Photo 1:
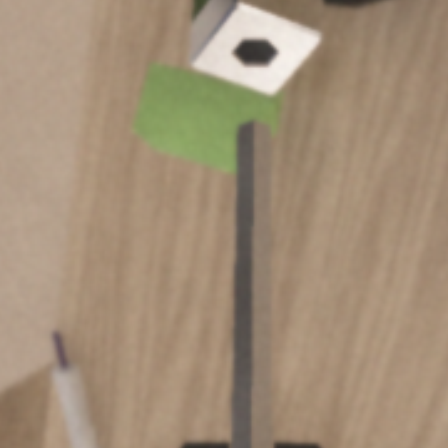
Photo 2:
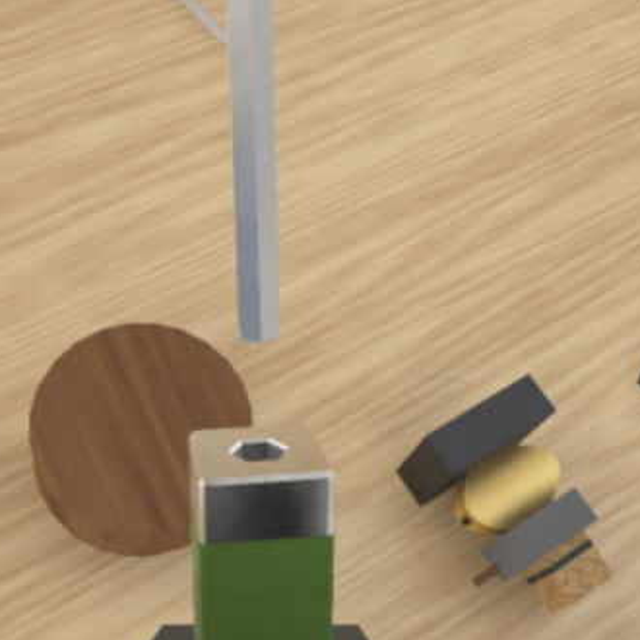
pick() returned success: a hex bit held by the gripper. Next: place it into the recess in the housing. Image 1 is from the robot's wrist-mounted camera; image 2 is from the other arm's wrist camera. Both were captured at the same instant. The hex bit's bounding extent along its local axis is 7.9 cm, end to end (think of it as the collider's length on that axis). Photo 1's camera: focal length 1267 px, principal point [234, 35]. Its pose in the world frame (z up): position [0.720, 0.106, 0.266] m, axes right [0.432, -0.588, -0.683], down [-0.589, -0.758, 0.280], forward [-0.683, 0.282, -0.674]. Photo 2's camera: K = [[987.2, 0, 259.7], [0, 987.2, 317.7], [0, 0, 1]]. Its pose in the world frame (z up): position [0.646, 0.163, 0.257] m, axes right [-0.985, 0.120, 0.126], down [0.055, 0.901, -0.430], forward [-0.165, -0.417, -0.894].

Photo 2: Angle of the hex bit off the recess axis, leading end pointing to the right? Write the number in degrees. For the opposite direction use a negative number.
1.3
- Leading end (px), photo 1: [253, 129]
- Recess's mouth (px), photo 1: [255, 53]
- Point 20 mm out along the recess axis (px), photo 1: [252, 221]
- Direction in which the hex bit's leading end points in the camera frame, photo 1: [0.02, -0.73, 0.68]
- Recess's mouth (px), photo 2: [259, 449]
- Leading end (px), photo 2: [258, 337]
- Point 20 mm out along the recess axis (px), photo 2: [257, 207]
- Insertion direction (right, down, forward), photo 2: [0.00, 0.96, 0.29]
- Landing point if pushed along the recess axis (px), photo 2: [259, 449]
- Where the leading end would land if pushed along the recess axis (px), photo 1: [255, 53]
